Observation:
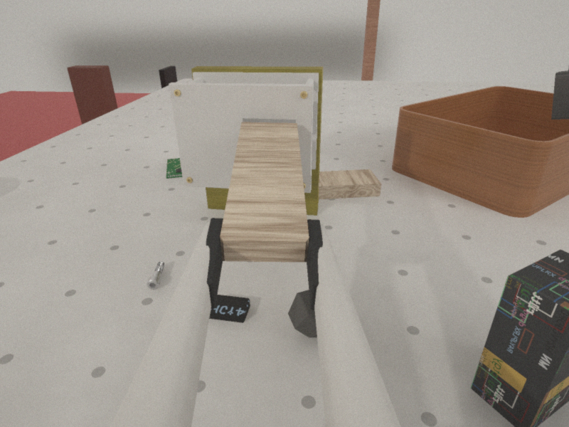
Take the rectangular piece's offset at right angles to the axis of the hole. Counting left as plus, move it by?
1.2 mm
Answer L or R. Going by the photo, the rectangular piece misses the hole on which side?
R
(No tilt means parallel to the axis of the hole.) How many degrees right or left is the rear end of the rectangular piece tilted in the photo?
9.4° right.
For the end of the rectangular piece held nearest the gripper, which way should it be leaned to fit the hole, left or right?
left
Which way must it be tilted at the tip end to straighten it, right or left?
right
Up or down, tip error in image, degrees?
Up 7.4°
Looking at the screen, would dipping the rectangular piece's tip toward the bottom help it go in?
Yes
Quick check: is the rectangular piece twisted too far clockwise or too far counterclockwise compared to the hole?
clockwise
